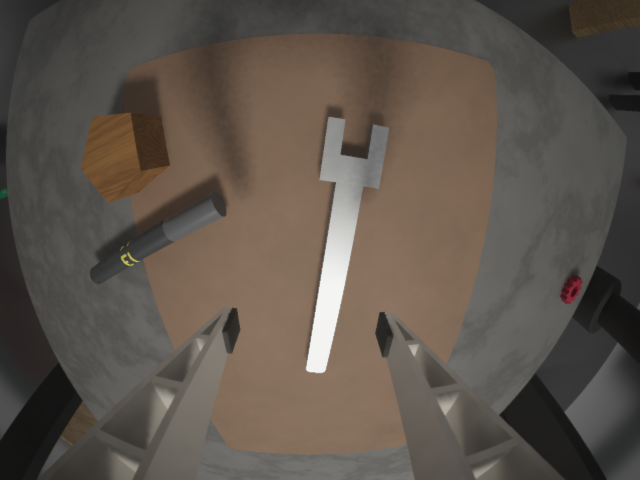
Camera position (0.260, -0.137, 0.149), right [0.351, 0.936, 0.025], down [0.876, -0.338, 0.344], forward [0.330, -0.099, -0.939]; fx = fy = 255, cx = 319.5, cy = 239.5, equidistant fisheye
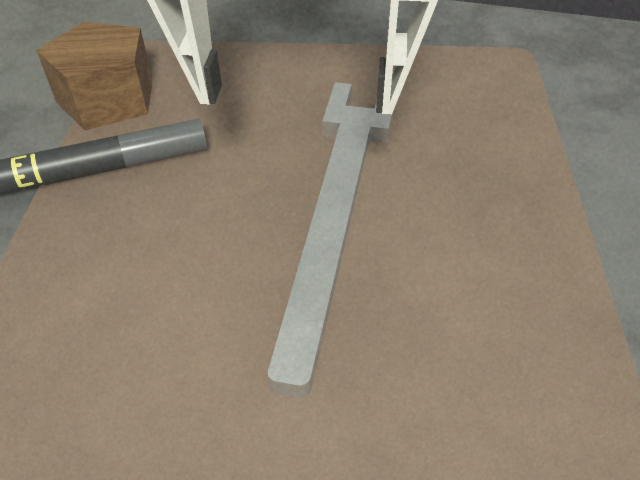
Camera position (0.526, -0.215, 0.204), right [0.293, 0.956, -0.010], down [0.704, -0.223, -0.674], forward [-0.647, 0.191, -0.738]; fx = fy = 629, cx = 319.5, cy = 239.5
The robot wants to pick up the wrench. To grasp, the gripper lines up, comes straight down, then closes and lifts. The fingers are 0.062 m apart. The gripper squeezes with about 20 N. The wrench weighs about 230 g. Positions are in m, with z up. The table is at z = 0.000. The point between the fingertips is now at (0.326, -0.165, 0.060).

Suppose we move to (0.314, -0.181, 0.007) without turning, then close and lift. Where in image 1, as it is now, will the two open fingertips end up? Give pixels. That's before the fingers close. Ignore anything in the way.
(230, 257) and (329, 261)

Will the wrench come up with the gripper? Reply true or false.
false
